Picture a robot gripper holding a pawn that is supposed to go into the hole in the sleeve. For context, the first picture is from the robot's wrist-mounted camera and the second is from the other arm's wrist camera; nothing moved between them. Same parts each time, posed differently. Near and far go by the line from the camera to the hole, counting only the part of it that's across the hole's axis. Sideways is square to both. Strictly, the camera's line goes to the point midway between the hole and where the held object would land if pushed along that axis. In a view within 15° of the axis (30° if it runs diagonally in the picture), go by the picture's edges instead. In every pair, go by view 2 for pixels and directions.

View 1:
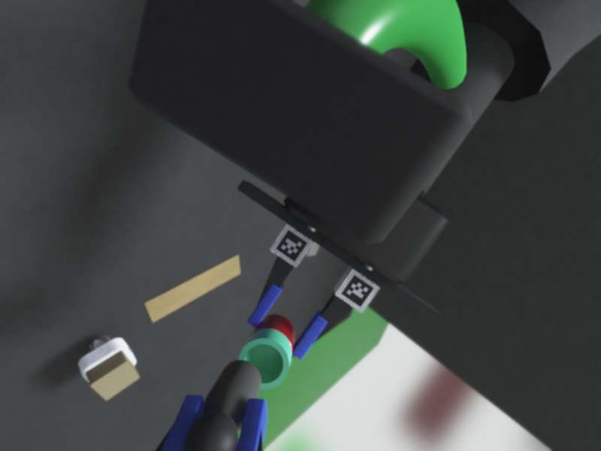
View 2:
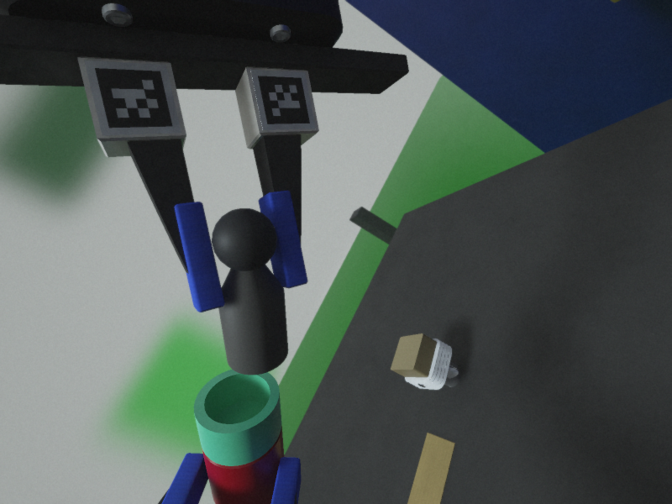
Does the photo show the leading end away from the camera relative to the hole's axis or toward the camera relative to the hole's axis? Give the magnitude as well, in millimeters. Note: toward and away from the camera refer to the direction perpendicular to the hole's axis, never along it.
Away, 3.8 mm
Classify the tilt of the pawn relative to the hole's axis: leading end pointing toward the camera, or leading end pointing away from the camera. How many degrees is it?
0 degrees
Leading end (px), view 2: (258, 354)
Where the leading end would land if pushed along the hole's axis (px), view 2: (261, 381)
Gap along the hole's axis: 10.6 mm

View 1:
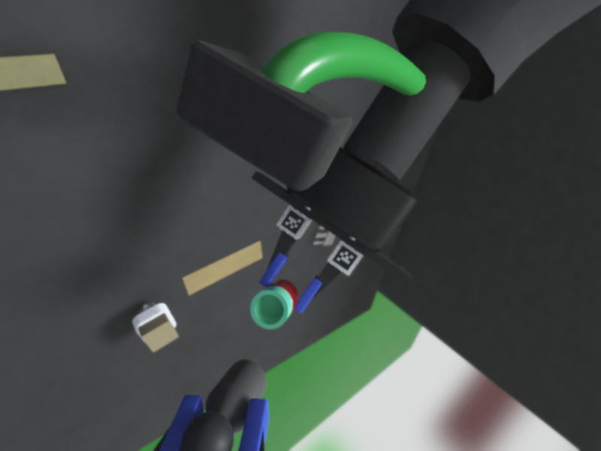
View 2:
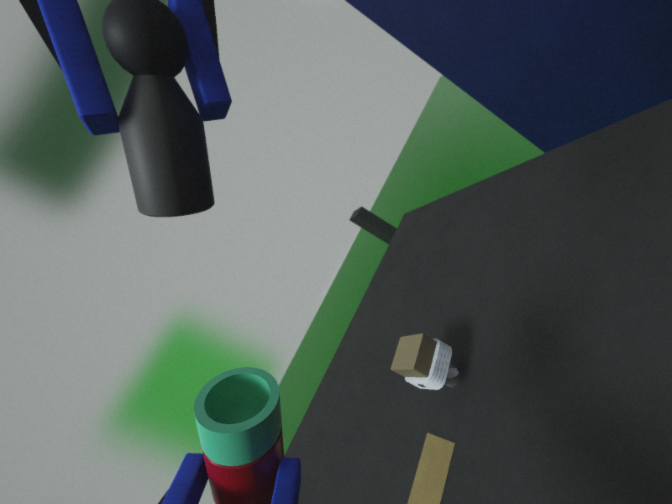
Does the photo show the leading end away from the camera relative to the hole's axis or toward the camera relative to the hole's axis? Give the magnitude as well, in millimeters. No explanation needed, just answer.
Away, 13.5 mm
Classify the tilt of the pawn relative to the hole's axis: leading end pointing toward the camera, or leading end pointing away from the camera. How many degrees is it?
Toward, 1 degree
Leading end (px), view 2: (178, 207)
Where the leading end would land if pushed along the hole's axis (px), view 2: (208, 372)
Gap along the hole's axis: 53.7 mm

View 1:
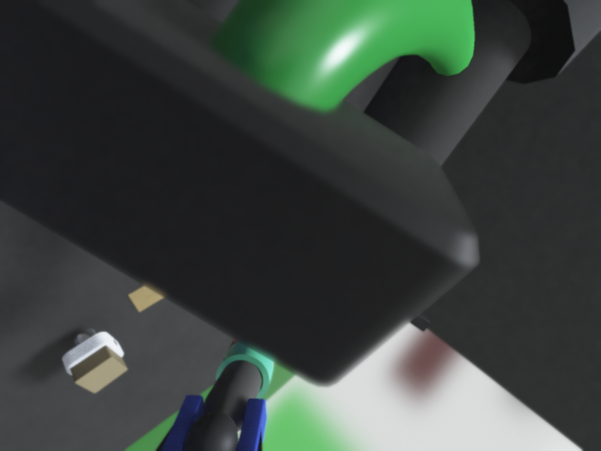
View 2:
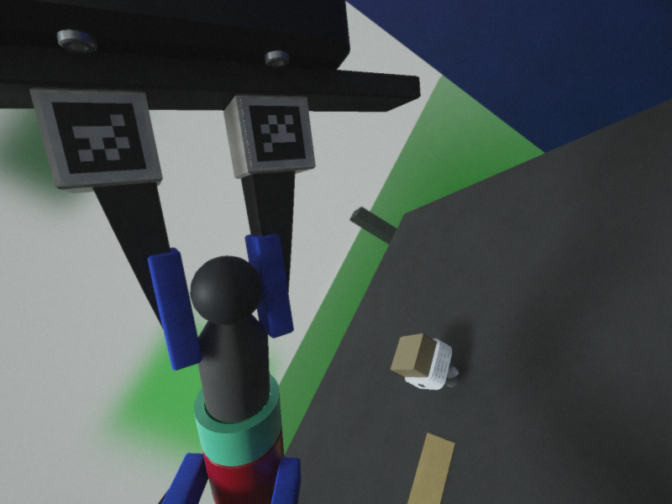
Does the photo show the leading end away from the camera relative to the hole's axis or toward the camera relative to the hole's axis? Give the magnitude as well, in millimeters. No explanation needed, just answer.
Toward, 2.0 mm
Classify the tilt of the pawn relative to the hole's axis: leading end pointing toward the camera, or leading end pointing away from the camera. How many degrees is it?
Away, 7 degrees
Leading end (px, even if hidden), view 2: (238, 394)
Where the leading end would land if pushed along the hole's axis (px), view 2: (239, 401)
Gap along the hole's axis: 2.8 mm

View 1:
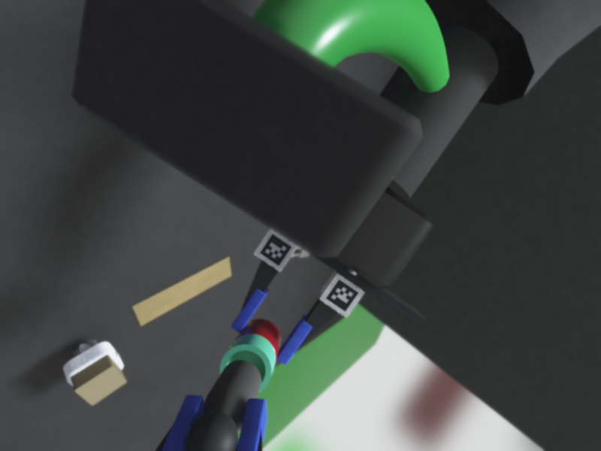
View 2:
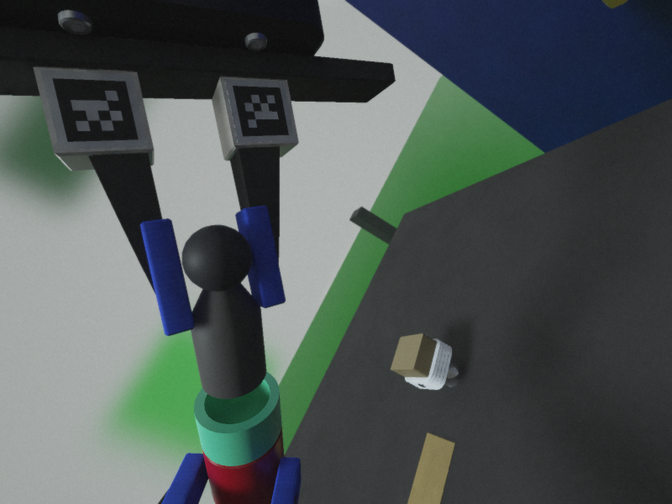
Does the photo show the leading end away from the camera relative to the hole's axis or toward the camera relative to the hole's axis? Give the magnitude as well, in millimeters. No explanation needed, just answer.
0.0 mm
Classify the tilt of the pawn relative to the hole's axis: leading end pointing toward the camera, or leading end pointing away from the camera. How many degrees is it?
0 degrees
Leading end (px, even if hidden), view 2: (234, 375)
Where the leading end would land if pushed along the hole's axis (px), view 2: (237, 396)
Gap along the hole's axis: 8.1 mm

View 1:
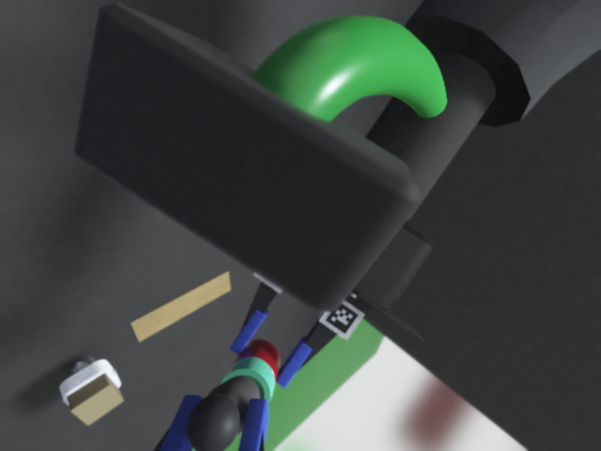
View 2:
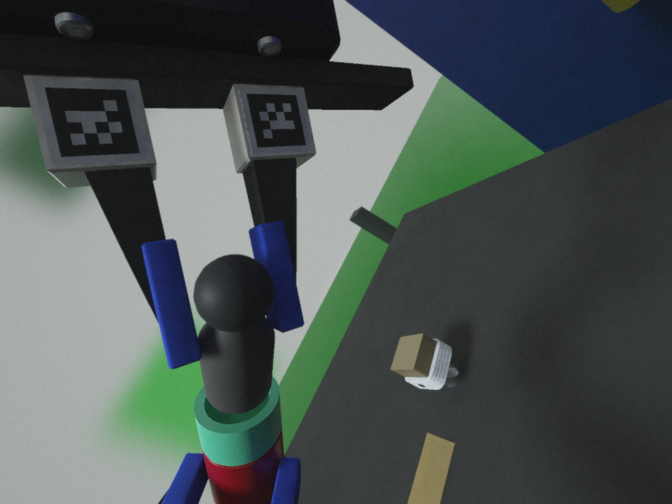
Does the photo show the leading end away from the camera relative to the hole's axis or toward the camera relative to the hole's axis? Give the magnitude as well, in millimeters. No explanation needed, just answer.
Toward, 3.1 mm
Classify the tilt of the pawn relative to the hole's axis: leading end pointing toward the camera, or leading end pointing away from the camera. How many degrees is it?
Away, 18 degrees
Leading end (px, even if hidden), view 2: (239, 382)
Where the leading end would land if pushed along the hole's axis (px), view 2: (242, 404)
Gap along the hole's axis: 8.1 mm
